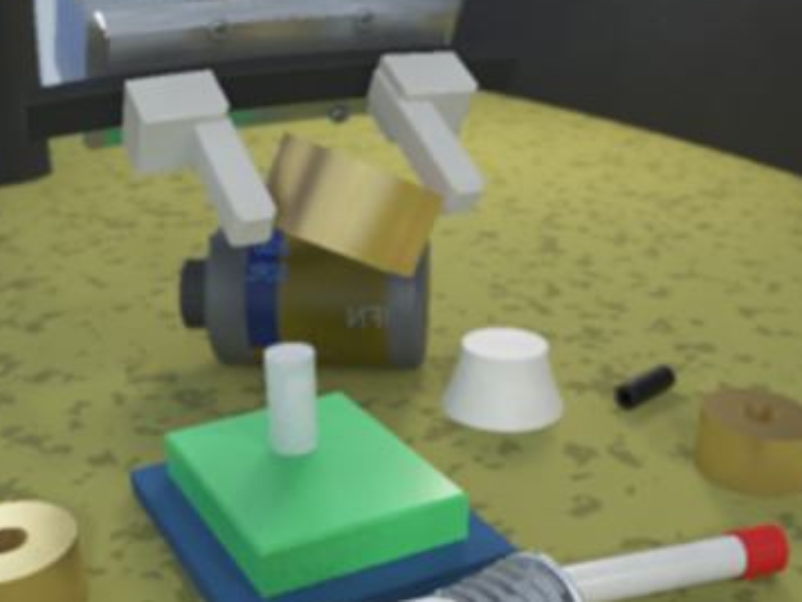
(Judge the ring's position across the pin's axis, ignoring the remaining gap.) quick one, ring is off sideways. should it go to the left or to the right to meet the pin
to the left
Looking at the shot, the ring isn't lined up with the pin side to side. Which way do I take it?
Left
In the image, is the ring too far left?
No
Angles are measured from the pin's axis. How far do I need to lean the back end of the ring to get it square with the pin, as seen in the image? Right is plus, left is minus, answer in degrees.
-25°
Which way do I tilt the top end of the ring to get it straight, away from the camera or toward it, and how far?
Toward the camera, 11 degrees
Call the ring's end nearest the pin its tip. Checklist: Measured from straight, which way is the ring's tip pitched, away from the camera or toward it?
The tip is pitched 11° toward the camera.
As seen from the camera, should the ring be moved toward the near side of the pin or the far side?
far
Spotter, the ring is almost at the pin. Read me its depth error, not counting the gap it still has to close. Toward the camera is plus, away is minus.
+28 mm
